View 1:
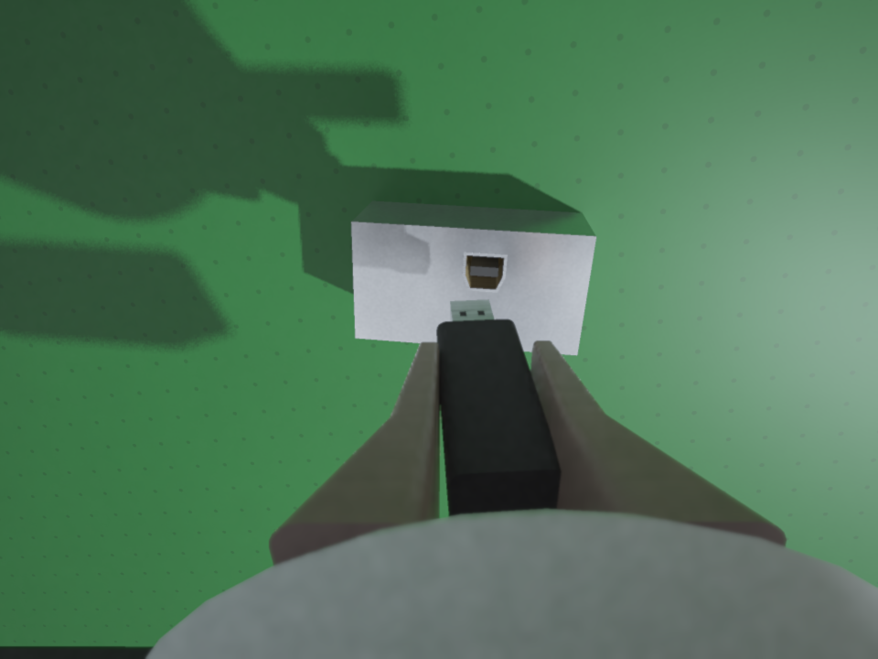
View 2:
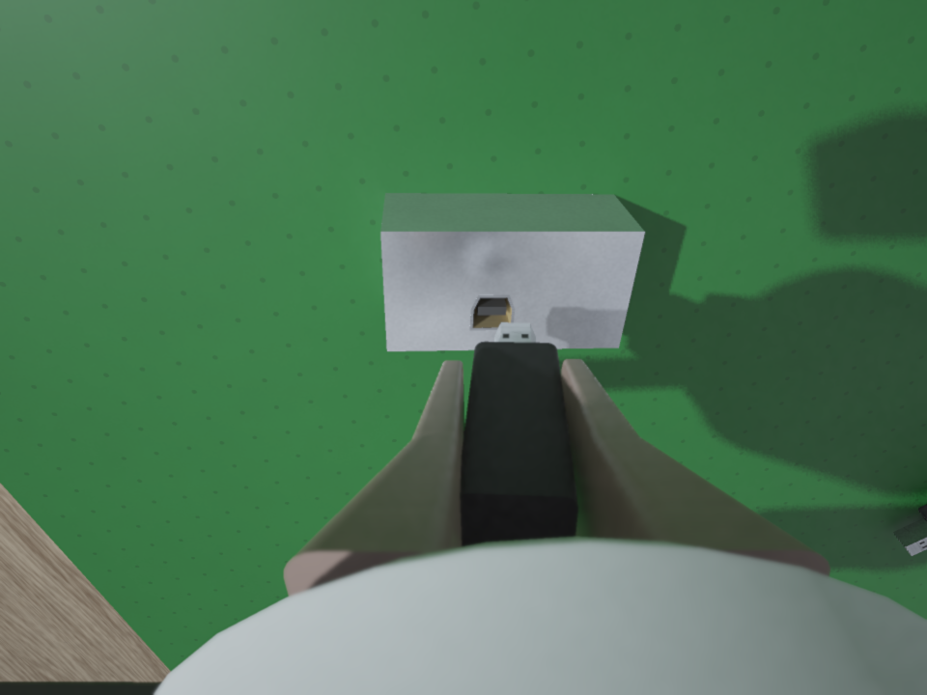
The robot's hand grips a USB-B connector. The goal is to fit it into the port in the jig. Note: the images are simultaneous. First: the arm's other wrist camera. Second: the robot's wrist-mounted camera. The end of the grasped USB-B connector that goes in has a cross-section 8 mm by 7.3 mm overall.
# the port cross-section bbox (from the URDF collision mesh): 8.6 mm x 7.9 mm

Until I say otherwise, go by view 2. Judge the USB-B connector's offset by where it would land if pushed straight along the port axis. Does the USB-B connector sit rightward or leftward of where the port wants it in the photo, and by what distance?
Rightward, 3.3 mm
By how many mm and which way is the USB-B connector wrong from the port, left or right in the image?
3.3 mm right
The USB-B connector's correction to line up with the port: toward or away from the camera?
Away
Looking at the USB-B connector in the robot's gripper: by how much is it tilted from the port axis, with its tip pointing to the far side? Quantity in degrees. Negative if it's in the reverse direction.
8
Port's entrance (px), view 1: (484, 272)
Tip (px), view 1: (469, 315)
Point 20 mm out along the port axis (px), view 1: (481, 306)
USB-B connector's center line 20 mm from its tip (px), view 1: (480, 371)
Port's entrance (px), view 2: (492, 312)
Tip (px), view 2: (515, 338)
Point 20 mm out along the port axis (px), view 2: (504, 366)
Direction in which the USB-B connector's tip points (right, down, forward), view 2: [0.08, -0.48, 0.87]
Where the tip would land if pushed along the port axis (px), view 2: (504, 298)
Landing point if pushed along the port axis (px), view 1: (472, 287)
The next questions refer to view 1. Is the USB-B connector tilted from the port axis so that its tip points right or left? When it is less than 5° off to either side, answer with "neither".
Left
